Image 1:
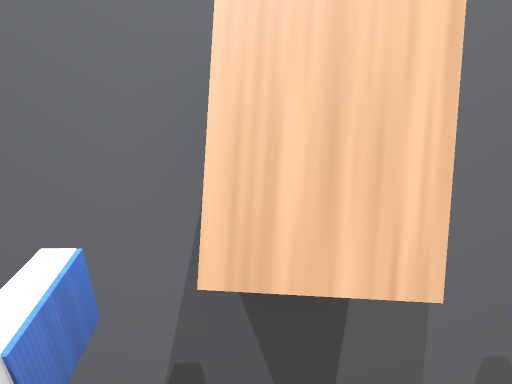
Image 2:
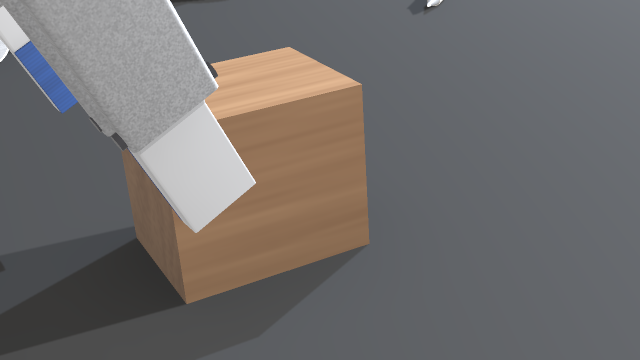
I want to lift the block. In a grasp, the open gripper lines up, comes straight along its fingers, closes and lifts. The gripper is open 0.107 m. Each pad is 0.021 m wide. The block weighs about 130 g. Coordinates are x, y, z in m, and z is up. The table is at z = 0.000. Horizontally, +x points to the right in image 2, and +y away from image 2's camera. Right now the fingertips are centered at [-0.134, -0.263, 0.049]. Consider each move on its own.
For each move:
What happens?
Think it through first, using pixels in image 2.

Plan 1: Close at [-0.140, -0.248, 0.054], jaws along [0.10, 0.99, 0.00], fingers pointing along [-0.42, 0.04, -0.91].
Open fingertips: [73, 175] and [169, 59]
Their height above the table: 0.054 m
Way in: clear.
The fingers overlap it by 0.011 m from their tips.
They meet a corner or a slope.
That's too steep for friction to hold.
Answer: It slips out as the fingers close.

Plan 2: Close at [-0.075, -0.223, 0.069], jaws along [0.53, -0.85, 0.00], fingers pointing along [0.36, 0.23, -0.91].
Open fingertips: [245, 6] and [408, 68]
Their height above the table: 0.069 m
Way in: clear.
Between the pads: nothing. They close 0.005 m short of it.
Answer: The fingers miss it, and close on air.
